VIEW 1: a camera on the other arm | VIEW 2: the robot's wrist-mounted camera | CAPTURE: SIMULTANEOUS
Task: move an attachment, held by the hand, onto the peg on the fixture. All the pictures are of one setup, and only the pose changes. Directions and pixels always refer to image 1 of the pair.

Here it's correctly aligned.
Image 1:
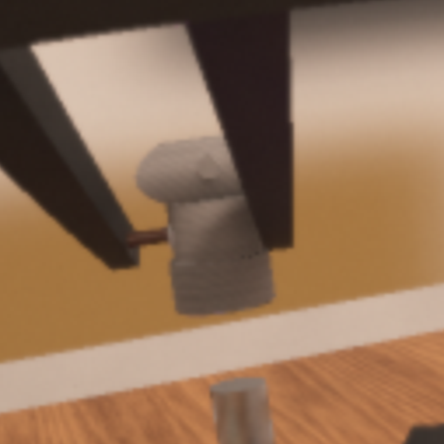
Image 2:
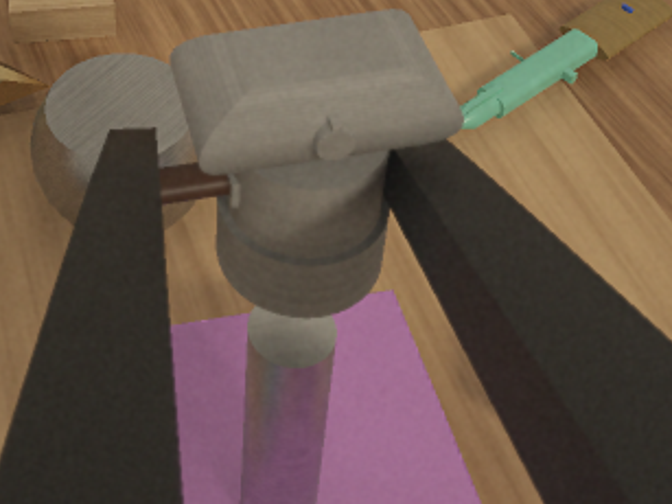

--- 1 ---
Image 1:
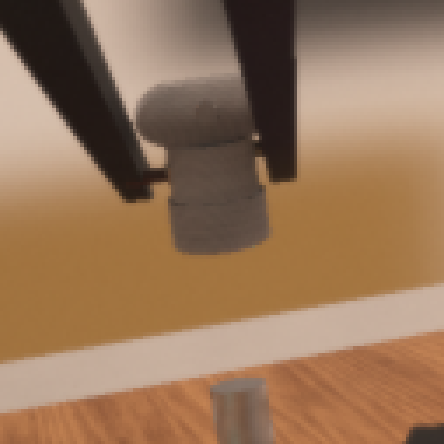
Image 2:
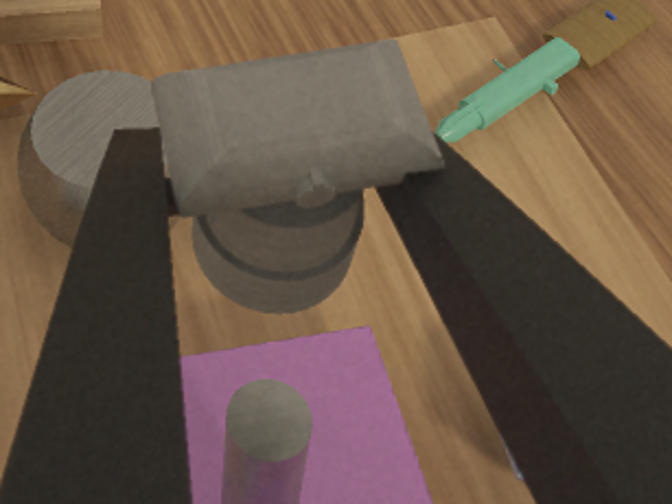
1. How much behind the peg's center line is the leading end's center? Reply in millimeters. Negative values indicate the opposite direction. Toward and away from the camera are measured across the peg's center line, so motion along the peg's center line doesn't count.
11.0

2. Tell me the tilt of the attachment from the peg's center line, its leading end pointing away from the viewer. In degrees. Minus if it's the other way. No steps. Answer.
9

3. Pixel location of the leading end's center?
(222, 240)

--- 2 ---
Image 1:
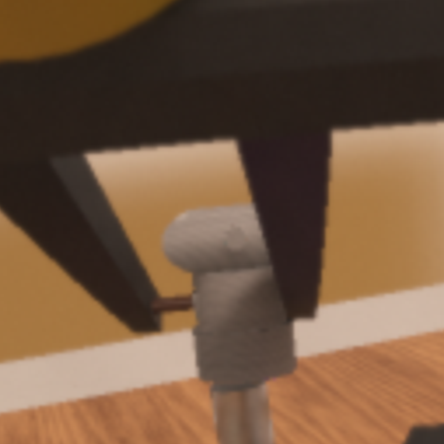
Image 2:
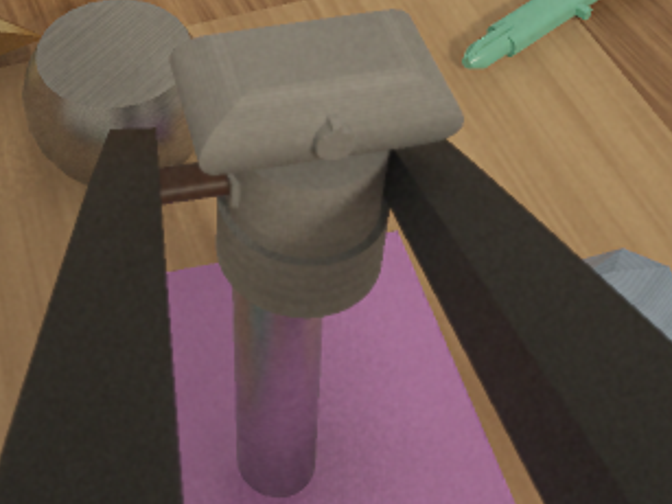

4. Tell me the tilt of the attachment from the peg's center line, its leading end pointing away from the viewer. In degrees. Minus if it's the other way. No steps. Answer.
-1

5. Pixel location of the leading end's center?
(247, 372)

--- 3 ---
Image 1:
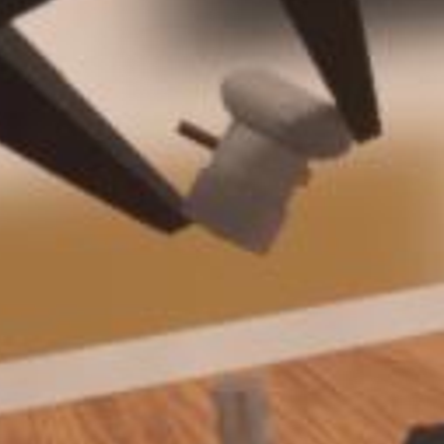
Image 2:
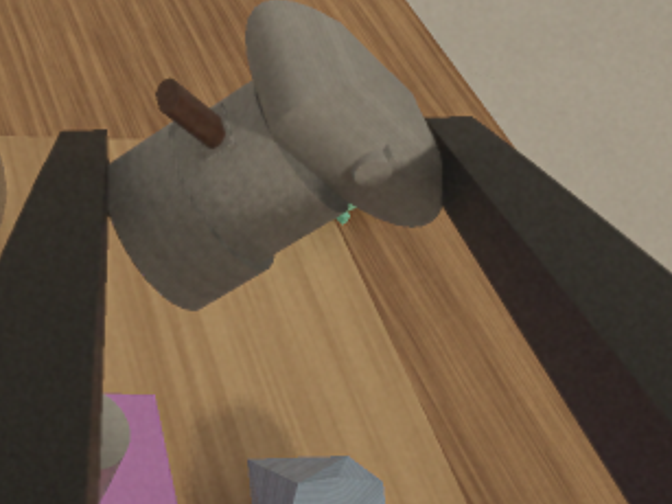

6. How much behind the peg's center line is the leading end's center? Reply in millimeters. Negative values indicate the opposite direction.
8.0

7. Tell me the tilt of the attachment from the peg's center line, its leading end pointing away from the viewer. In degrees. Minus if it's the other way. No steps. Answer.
0

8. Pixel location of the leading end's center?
(222, 233)
